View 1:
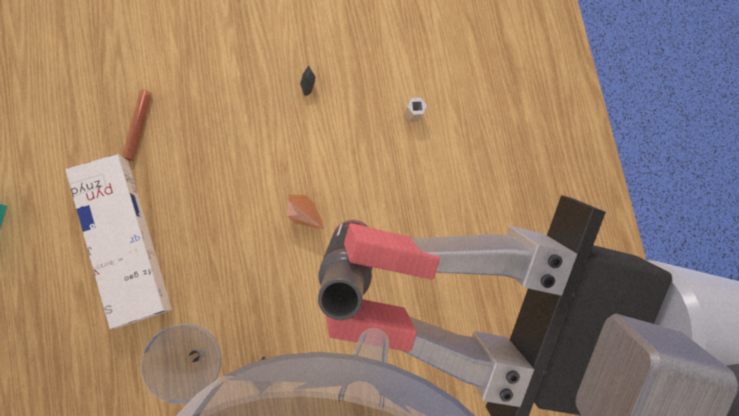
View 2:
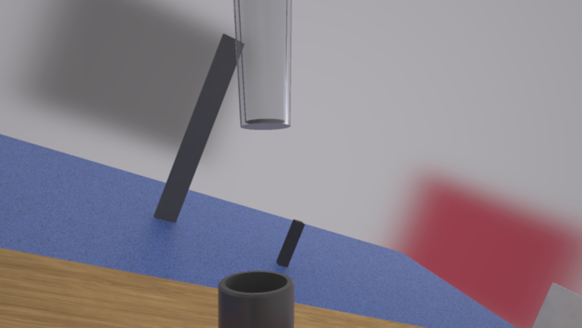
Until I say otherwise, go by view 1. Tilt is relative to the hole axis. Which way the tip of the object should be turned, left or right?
It should be turned to the left.
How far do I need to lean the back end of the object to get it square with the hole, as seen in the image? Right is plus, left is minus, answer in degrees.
5°
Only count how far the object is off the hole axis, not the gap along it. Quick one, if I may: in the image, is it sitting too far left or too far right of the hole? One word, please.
right
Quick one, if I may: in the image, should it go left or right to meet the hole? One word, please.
left
